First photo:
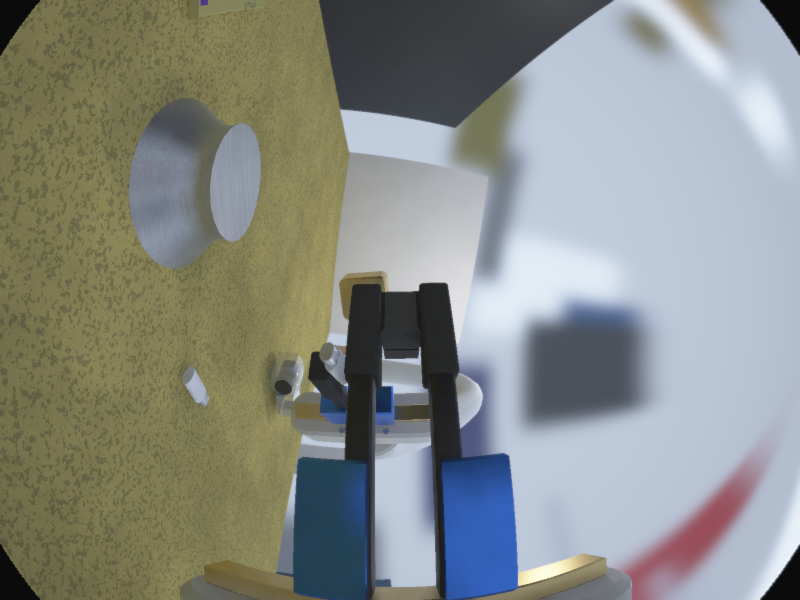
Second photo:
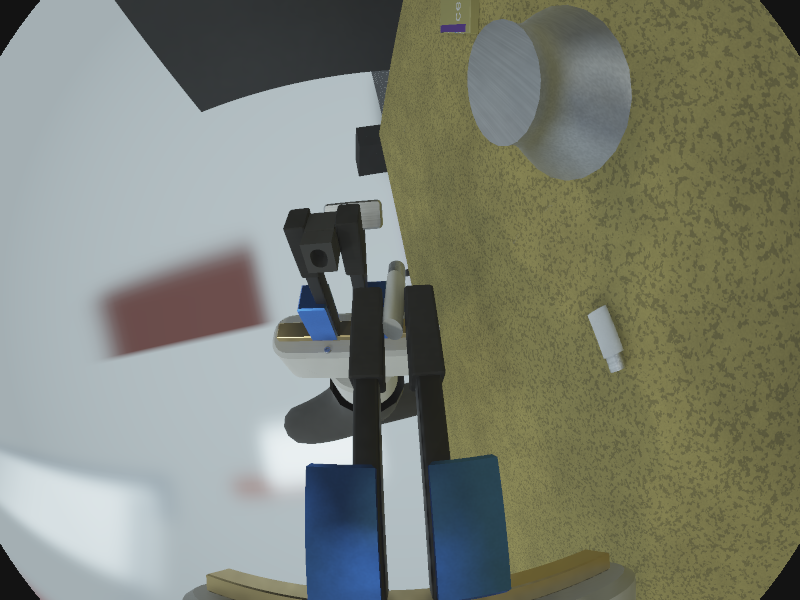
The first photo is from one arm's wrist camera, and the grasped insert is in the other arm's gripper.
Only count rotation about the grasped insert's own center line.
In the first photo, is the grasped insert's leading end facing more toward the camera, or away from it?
toward
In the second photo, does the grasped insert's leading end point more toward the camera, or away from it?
away
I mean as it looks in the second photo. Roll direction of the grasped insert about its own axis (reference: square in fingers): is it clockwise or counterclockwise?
counterclockwise
